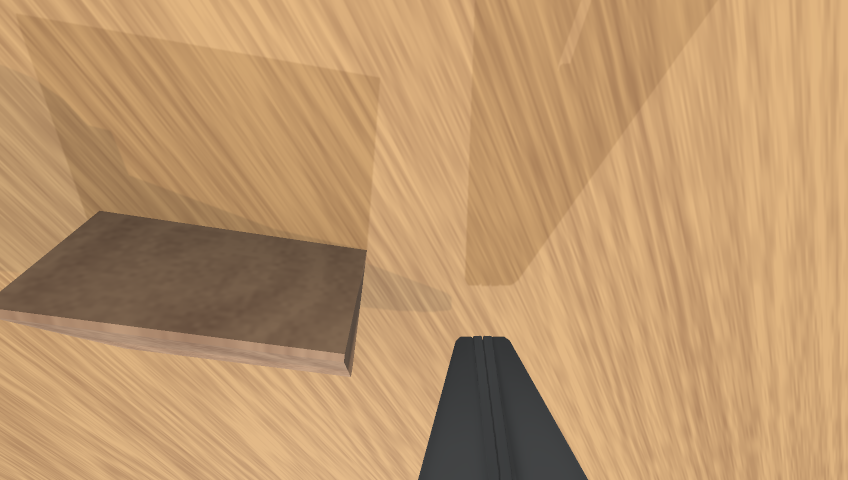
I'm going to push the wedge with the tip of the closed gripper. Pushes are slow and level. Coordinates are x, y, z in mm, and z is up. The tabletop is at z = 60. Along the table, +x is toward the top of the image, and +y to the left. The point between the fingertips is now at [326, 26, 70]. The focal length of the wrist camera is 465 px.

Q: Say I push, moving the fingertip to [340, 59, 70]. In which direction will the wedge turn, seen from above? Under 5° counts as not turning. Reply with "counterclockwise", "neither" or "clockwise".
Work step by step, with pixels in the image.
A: The push goes from [481, 343] to [329, 296].
In the image, it goes mostly left.
The center of mass is at [221, 312].
The push's line passes above the center of mass.
Pushing left, above the center of mass, turns it counterclockwise.
Answer: counterclockwise

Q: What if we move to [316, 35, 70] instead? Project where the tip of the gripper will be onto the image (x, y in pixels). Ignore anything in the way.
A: [442, 375]

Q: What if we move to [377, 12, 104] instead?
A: [672, 236]
